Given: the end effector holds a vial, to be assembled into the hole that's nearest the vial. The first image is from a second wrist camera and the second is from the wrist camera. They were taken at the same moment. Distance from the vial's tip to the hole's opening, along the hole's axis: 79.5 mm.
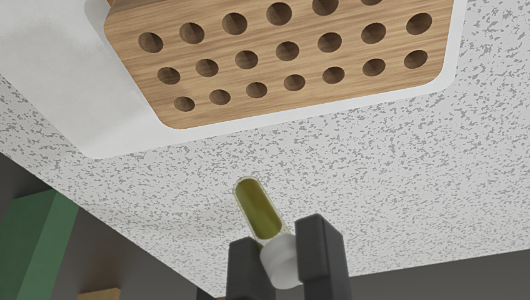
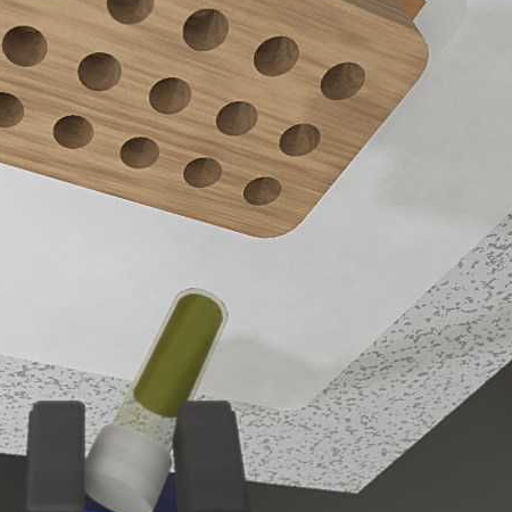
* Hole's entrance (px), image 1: [246, 60]
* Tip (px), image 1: [245, 186]
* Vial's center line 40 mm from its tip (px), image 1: [286, 260]
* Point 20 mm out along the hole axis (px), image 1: [246, 85]
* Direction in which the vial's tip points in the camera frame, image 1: [-0.36, -0.51, 0.78]
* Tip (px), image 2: [202, 305]
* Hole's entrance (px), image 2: [170, 96]
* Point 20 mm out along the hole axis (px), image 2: [176, 137]
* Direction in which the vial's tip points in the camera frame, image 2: [0.43, -0.69, 0.58]
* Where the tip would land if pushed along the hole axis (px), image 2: [172, 94]
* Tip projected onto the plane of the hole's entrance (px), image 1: [246, 61]
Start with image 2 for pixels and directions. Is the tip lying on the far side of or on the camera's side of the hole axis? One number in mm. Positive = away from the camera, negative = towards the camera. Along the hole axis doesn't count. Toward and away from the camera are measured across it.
-1
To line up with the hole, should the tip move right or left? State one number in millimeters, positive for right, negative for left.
-1
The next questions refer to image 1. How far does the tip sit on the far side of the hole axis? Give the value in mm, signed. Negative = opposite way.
1
